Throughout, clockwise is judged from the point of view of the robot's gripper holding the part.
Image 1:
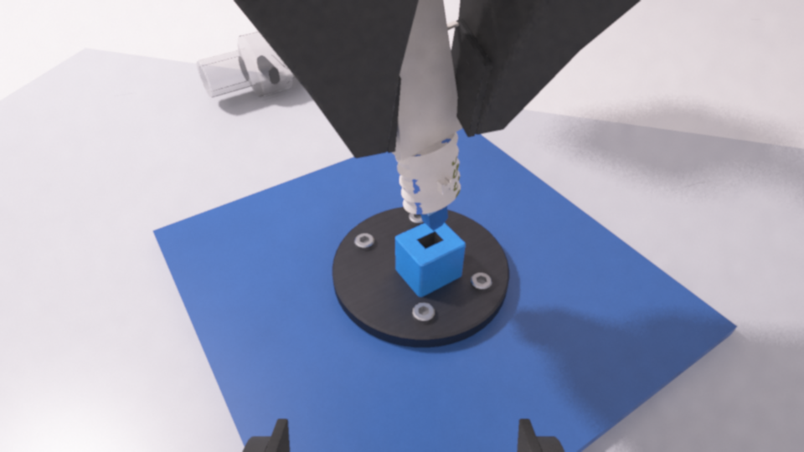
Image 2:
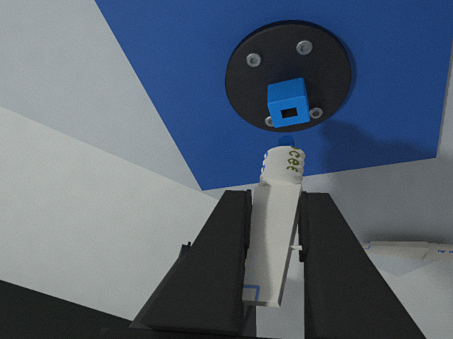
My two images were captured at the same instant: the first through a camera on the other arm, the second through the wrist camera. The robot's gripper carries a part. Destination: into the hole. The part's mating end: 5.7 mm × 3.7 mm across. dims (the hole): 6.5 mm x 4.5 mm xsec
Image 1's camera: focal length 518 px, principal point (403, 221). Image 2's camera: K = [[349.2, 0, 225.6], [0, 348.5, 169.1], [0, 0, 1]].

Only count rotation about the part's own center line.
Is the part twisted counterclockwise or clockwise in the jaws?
Counterclockwise
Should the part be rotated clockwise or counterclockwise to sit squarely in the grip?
Clockwise
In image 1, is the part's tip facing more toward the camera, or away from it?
Away
